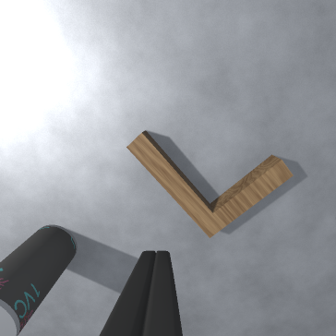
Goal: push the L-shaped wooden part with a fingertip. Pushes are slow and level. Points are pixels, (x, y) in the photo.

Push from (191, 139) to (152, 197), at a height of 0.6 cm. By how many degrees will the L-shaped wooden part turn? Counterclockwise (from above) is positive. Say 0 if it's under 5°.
35
